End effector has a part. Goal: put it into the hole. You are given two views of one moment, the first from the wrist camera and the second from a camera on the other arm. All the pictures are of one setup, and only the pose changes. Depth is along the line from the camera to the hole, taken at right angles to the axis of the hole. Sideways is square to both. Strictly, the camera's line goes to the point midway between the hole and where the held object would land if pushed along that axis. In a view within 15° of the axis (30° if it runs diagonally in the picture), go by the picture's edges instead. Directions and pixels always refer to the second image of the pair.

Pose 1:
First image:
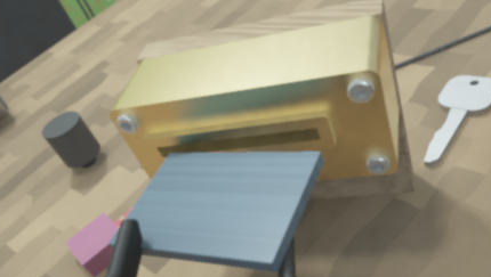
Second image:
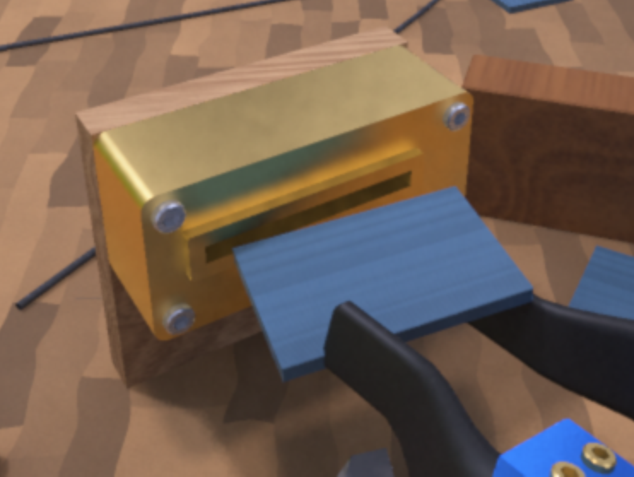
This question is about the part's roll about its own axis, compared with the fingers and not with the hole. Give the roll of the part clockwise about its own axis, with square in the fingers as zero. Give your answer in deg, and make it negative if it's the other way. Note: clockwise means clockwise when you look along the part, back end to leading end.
-23
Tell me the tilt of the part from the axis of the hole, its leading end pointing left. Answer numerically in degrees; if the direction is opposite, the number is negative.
-10
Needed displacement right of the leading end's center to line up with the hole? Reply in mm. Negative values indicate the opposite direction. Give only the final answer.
-4
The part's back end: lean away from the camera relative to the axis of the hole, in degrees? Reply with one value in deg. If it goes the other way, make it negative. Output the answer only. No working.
-6

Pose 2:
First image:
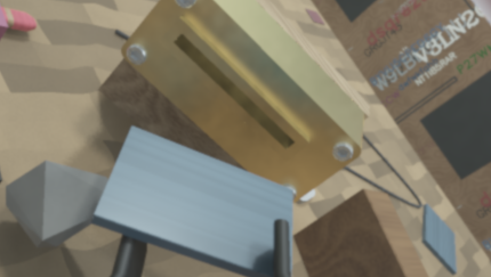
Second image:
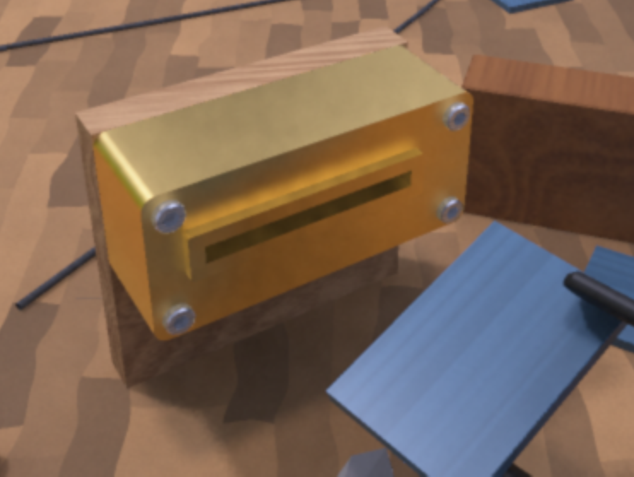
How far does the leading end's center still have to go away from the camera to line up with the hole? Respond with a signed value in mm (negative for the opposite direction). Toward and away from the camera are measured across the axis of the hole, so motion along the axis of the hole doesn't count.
-9
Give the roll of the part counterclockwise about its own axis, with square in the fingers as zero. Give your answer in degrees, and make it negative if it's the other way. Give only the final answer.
-26
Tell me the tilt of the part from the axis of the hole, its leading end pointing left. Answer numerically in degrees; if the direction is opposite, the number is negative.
+10
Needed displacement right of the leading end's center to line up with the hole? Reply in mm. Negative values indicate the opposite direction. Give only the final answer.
-2

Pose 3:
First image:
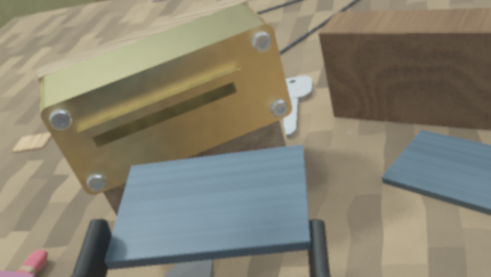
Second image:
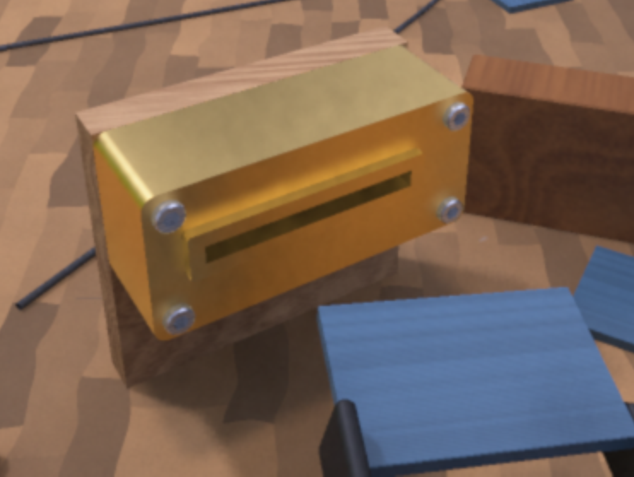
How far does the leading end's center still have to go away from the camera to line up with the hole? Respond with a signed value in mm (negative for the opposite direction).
-5
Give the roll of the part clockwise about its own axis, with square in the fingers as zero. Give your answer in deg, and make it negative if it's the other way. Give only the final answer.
-9
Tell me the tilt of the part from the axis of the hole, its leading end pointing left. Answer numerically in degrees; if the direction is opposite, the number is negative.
-20
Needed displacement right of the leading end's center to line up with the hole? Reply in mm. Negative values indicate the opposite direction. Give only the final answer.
-7
